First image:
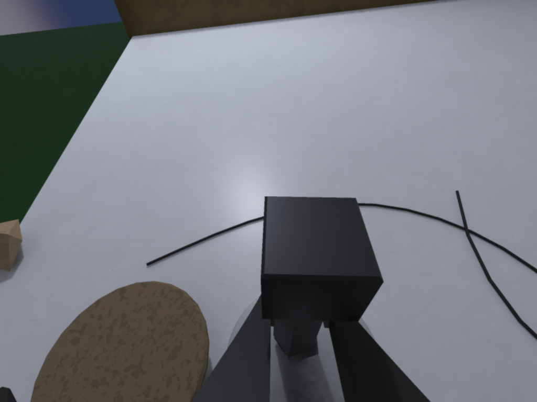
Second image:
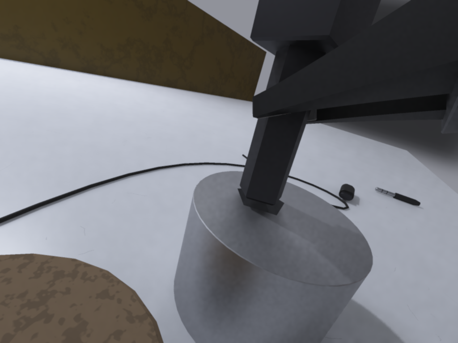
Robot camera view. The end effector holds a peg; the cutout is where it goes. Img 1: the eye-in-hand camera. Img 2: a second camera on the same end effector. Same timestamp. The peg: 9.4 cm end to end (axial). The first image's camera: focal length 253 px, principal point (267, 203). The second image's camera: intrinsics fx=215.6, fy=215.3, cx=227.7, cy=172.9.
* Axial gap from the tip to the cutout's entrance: 2.7 mm
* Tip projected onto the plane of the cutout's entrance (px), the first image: (293, 337)
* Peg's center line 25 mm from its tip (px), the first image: (297, 319)
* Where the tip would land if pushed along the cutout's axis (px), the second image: (257, 200)
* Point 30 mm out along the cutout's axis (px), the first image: (299, 321)
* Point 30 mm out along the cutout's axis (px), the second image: (280, 144)
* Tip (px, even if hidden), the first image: (293, 336)
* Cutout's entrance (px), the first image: (297, 337)

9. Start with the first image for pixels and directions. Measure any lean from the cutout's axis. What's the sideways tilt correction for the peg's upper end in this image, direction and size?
Left, 3°

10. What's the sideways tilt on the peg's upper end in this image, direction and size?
Right, 3°

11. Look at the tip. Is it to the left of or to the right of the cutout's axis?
Left

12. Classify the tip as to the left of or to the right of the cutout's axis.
Left
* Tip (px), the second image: (259, 195)

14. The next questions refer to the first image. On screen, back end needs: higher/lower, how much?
Lower, 5°
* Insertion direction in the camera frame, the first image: [0.06, 0.66, 0.75]
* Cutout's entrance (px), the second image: (260, 199)
